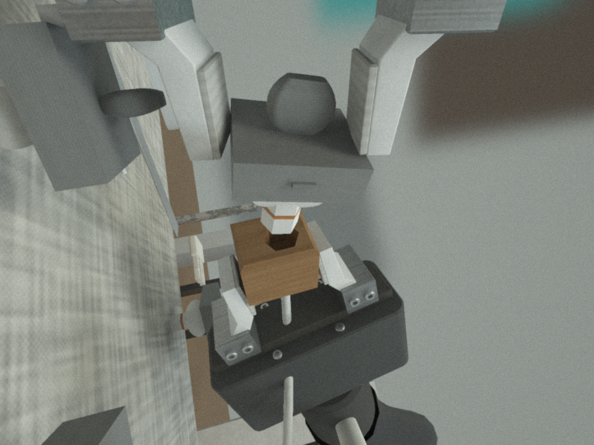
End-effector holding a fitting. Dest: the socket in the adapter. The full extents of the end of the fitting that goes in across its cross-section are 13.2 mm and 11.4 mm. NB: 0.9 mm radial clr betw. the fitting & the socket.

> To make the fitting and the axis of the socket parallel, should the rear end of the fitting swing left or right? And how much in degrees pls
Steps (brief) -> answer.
Tip at (279, 222)
30 mm back along its center line: (293, 149)
If it were straight, that would be at (273, 149)
The difference has a component of 20.1 px right
At about 3.54 px/mm, that's 20.1 / 3.54 = 5.7 mm
Its rear end leans asin(5.7 / 30) = 11° that way, so its tip points left
Answer: 11° left
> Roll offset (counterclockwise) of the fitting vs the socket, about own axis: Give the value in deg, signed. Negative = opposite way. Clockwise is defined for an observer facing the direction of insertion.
-8
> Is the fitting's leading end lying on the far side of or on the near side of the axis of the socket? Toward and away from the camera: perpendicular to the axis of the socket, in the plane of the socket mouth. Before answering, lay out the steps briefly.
Tip at (279, 222), socket at (281, 236)
Gap along the axis ≈ 15.7 mm
Pushed straight in, it lands at (281, 249)
Its miss has a component of 13.1 px to the near side
Scale that way ≈ 1.96 px/mm
Offset = 13.1 / 1.96 = 6.7 mm
Answer: Near side
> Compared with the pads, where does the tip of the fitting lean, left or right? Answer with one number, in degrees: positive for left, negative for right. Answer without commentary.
11
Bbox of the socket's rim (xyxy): [263, 223, 298, 250]
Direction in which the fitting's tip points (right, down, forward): [-0.17, 0.70, 0.70]
